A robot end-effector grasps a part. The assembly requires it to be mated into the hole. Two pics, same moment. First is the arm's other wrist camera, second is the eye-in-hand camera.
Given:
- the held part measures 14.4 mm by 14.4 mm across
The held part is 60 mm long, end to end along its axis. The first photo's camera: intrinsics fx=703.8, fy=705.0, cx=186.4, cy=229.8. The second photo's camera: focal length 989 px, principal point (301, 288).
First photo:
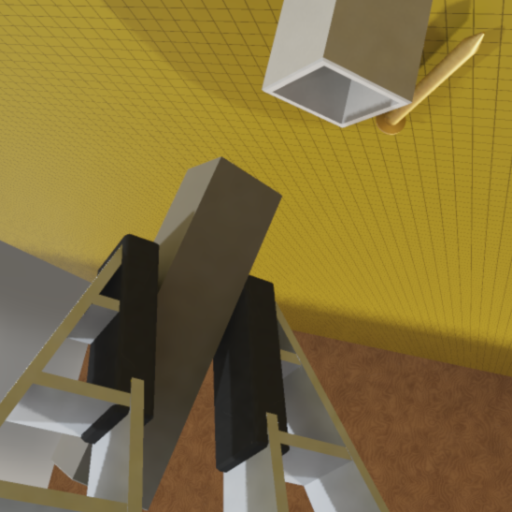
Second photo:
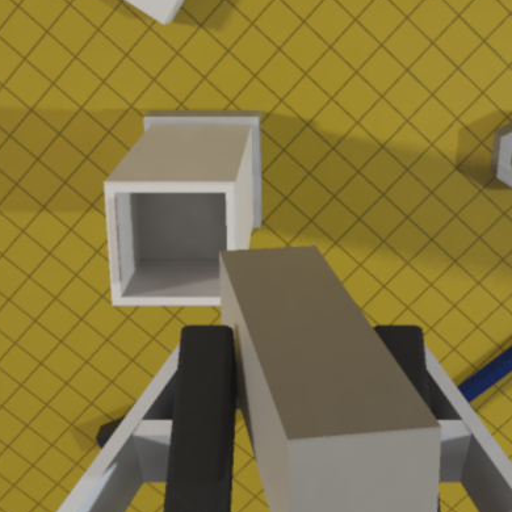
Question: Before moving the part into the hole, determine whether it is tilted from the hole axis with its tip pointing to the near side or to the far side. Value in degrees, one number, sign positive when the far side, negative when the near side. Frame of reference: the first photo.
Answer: 5

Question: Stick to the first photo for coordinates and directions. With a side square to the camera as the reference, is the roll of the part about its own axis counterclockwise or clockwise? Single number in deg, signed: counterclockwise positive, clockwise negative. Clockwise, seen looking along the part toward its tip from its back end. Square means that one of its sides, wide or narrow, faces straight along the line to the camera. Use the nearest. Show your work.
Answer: Across its tip, its midline runs from (204, 162) to (263, 199)
Square to the camera, that would run from (200, 166) to (268, 196)
So it's rolled about 22° clockwise
Answer: -22

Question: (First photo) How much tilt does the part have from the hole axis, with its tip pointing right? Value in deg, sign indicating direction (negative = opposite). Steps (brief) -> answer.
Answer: Tip at (234, 181)
30 mm back along its center line: (170, 323)
If it were straight, that would be at (196, 333)
The difference has a component of 26.5 px left
At about 5.45 px/mm, that's 26.5 / 5.45 = 4.9 mm
Its back end leans asin(4.9 / 30) = 9° that way, so its tip points right
Answer: 9

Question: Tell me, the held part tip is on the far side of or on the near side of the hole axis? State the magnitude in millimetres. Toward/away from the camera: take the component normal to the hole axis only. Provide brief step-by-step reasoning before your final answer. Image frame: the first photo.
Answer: The first photo: tip at (234, 181), hole at (333, 97)
The second photo: tip at (268, 293), hole at (172, 245)
Let g be the gap along the axis, d the offset away from the first photo's camera, and s the offset to the right in the first photo
s ≈ -15.4 mm
In the first photo it looks 19.0 mm out along the axis: 0.91 g + 0.42 d + 0.02 s = 19.0
In the second photo it looks 15.9 mm across the axis (right is positive): -0.8 d - 0.6 s = 15.9
Solving: g = 25.1 mm, d = -8.3 mm
Answer: Near side, 8.3 mm

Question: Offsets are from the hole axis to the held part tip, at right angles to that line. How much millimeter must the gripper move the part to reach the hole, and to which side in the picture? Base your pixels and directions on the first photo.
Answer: 15.4 mm to the right

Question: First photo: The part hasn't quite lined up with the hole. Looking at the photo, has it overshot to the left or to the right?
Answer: It has overshot to the left.
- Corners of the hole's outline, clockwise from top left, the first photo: (271, 91), (324, 65), (399, 103), (341, 124)
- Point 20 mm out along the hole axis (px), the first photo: (313, 186)
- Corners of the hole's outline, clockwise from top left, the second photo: (114, 192), (225, 192), (228, 297), (120, 297)
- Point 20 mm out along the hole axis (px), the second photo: (156, 283)
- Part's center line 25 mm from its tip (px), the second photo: (297, 357)
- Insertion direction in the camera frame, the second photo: [0.00, -0.33, 0.94]
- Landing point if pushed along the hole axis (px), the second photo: (273, 244)
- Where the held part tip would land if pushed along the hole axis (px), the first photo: (263, 64)
